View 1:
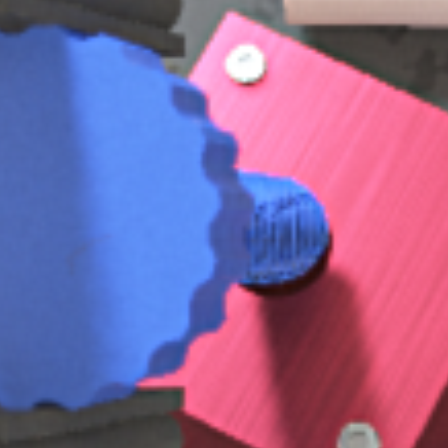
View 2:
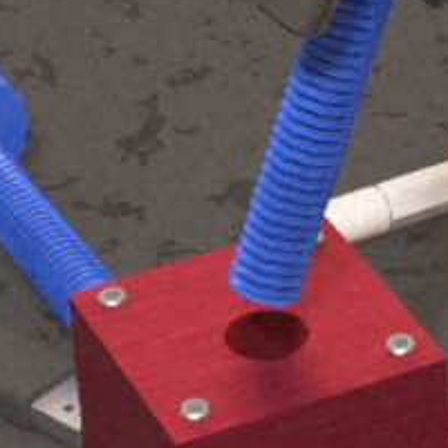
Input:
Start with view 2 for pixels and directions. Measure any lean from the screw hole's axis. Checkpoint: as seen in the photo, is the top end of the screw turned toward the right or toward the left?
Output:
right
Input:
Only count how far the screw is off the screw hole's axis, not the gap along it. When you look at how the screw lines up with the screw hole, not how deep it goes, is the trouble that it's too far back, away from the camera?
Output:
Yes
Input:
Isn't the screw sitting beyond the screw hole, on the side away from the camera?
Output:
Yes
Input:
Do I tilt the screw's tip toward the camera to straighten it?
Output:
No.
